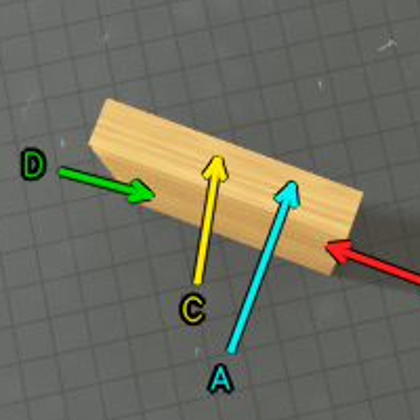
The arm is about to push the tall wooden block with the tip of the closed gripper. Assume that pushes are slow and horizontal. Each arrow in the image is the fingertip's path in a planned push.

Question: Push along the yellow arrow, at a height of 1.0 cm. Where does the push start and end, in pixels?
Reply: From (197, 281) to (217, 159)

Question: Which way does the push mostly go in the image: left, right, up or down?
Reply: up

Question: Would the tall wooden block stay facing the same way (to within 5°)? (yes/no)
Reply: no
